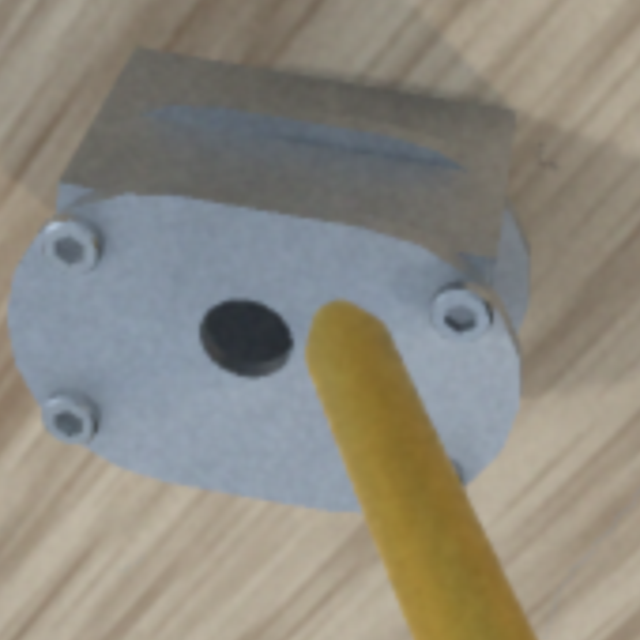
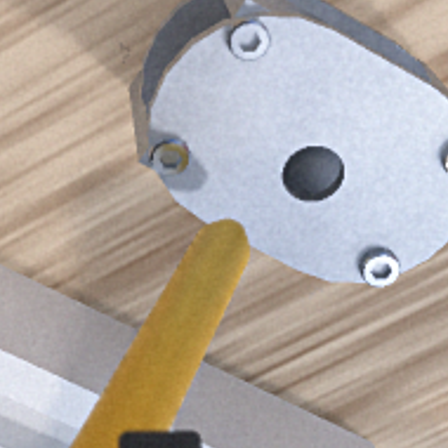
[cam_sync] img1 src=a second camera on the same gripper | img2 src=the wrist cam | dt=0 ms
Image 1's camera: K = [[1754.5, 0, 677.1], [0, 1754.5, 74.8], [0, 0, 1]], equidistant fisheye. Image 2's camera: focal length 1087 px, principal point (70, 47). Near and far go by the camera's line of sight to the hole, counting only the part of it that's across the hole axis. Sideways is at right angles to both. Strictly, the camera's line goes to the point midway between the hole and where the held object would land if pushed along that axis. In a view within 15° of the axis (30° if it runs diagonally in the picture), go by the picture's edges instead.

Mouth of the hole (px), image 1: (246, 339)
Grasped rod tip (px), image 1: (337, 323)
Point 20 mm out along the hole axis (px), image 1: (192, 508)
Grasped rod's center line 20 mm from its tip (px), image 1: (407, 486)
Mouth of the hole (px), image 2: (313, 174)
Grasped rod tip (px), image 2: (229, 234)
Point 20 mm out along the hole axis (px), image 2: (355, 263)
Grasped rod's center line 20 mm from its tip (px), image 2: (184, 318)
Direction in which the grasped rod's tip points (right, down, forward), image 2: [0.35, -0.25, 0.90]
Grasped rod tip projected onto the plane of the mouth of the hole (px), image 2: (220, 201)
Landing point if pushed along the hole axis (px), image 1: (353, 264)

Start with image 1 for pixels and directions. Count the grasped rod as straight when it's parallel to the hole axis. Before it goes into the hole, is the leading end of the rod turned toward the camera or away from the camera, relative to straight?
away

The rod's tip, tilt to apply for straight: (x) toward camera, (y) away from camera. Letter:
x

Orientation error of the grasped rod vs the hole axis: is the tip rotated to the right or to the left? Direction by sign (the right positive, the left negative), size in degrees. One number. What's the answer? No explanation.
-18

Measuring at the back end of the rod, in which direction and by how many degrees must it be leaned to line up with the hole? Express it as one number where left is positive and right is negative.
+18°

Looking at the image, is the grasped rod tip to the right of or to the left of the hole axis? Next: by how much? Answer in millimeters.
6.1 mm right

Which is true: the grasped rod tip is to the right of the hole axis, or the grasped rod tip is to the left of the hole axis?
Right

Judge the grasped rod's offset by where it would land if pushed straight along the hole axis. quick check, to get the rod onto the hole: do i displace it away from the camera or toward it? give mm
away from the camera, 9.5 mm

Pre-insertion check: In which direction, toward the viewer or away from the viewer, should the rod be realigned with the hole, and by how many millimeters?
Away from the viewer, 9.5 mm

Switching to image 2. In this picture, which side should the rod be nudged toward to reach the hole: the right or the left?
It should be nudged toward the right.

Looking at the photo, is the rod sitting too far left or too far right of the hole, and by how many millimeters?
Too far left, 11.3 mm
